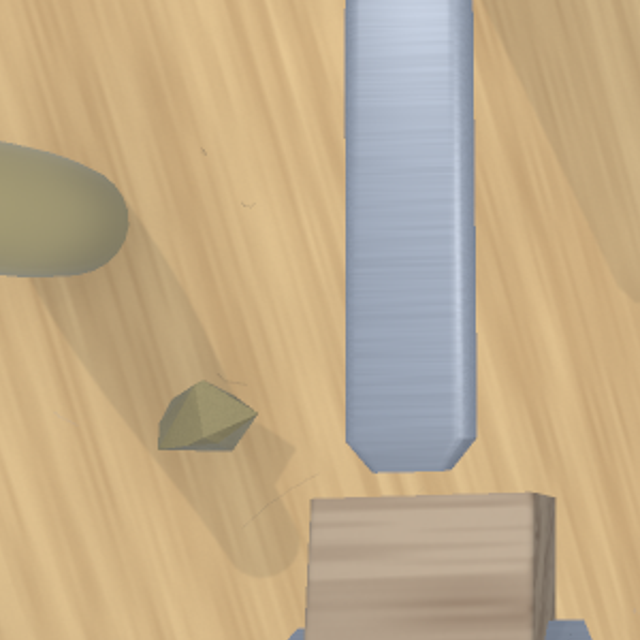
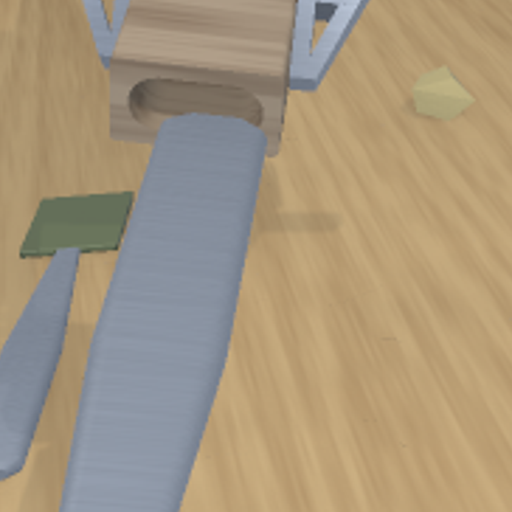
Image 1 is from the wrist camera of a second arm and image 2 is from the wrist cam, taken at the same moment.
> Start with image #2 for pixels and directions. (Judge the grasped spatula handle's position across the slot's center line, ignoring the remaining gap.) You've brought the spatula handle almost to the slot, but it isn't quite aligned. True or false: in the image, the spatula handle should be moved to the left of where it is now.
True
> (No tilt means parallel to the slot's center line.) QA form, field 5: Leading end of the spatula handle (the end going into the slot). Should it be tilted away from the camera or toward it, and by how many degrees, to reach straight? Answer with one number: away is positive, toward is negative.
-7°
